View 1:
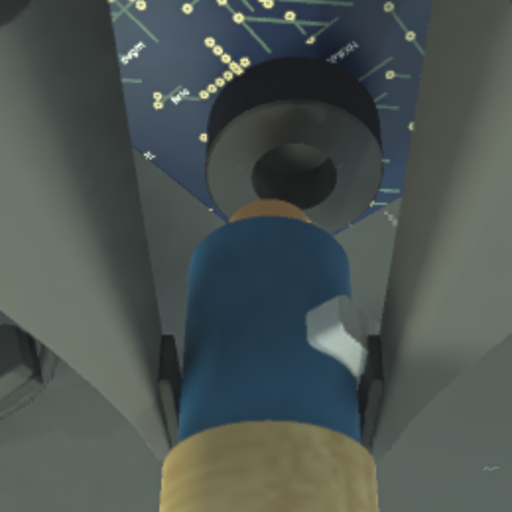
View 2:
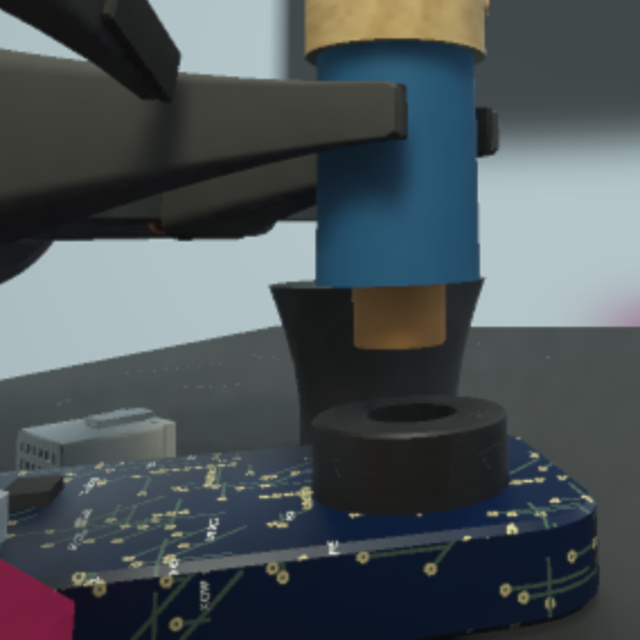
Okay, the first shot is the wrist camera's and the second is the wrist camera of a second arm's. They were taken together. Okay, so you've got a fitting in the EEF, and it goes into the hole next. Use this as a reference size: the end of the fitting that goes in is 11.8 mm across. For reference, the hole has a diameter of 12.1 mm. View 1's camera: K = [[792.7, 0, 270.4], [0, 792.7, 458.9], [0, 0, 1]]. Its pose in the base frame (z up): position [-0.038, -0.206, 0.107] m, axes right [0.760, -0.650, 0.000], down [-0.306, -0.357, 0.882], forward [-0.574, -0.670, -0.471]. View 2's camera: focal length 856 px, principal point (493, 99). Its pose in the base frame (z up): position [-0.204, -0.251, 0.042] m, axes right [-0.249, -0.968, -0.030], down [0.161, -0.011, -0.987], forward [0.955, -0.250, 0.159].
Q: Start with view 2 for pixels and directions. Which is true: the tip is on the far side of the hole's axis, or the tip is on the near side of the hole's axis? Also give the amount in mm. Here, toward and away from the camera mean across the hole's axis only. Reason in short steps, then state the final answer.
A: View 2: tip at (399, 343), hole at (410, 412)
View 1: tip at (269, 230), hole at (294, 178)
Let g be the gap along the axis, d the offset away from view 2's camera, and s the offset to the right in view 2
s ≈ -1.3 mm
In view 2 it looks 8.3 mm out along the axis: 0.98 g + 0.19 d = 8.3
In view 1 it looks -3.5 mm across the axis (right is positive): 0.87 d + 0.5 s = -3.5
Solving: g = 9.1 mm, d = -3.3 mm
Final answer: 3.3 mm to the near side
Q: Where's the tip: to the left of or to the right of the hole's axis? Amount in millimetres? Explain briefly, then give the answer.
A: Tip at (399, 343), hole at (410, 412)
Gap along the axis ≈ 9.1 mm
Pushed straight in, it lands at (400, 418)
Its miss has a component of 10.0 px left
Scale that way ≈ 7.84 px/mm
Offset = 10.0 / 7.84 = 1.3 mm
Final answer: 1.3 mm left
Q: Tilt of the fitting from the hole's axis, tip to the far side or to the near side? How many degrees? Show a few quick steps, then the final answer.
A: If it were straight, the fitting would be seen about 83° from end-on
It's seen about 83° from end-on
Its rear end leans 83 - 83 = 0°
Final answer: 0 deg
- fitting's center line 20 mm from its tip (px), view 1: (269, 351)
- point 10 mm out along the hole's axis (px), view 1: (295, 232)
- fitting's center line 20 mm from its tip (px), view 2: (397, 187)
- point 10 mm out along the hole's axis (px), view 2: (409, 333)
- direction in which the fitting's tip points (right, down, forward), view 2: [0.03, 0.99, -0.16]
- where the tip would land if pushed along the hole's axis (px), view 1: (269, 182)
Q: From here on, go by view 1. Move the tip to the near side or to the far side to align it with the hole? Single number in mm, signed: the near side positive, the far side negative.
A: 0.6
